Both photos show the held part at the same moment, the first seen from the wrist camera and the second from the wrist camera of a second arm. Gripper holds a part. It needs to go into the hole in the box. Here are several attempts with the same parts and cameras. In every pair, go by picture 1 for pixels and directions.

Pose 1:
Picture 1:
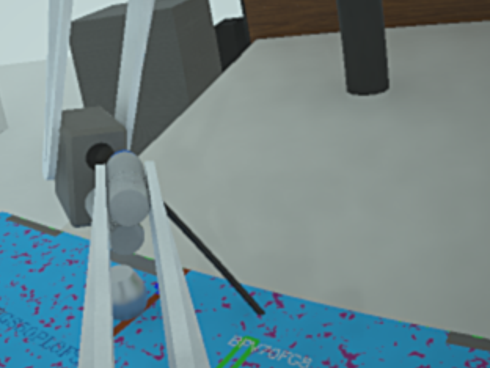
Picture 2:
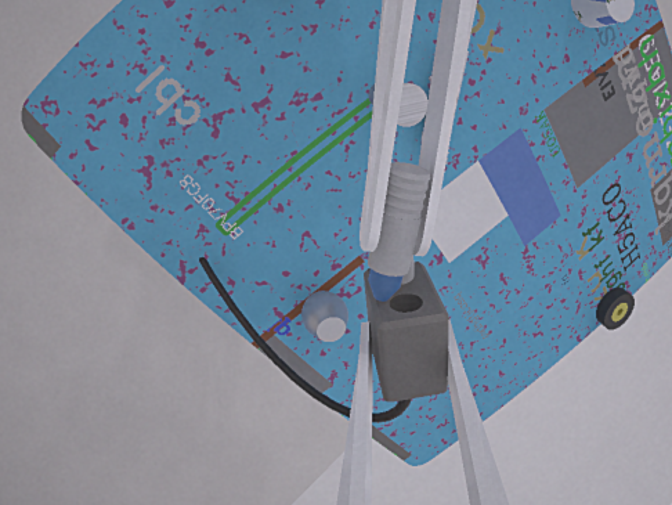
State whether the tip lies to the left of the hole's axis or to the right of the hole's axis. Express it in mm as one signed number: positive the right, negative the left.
+8.1
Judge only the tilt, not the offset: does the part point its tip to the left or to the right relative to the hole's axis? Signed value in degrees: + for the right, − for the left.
+15
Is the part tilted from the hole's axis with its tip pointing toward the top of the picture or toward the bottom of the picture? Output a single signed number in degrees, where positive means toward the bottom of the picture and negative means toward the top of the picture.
-1
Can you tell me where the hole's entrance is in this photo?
[100, 157]
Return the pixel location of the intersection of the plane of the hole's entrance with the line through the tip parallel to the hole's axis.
[121, 156]

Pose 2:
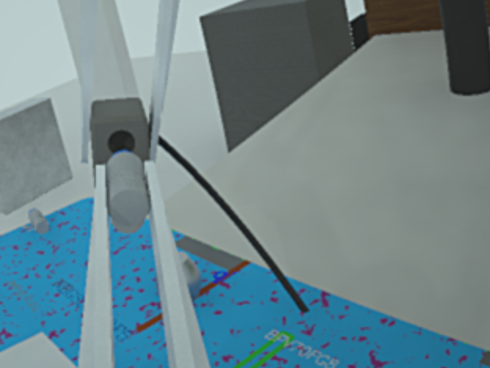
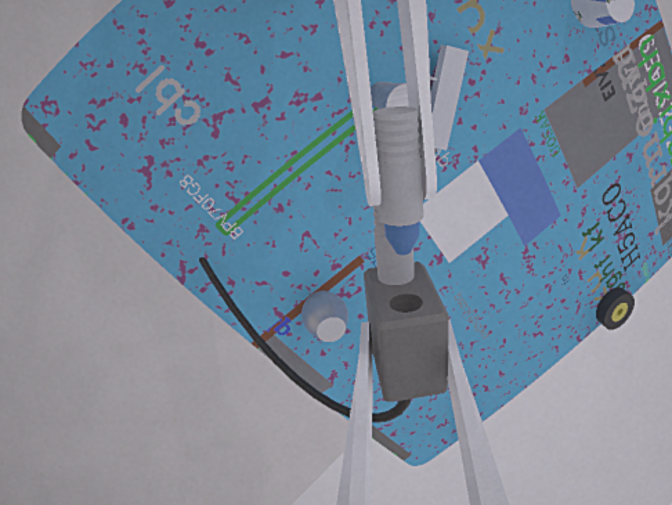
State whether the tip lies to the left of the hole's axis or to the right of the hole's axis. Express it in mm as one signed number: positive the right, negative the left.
0.0
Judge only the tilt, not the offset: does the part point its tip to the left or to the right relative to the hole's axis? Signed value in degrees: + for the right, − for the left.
0
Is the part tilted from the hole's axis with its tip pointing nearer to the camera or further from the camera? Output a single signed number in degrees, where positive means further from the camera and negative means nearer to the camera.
0
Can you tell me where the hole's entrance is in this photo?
[121, 143]
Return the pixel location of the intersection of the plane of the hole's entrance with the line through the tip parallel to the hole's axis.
[121, 143]
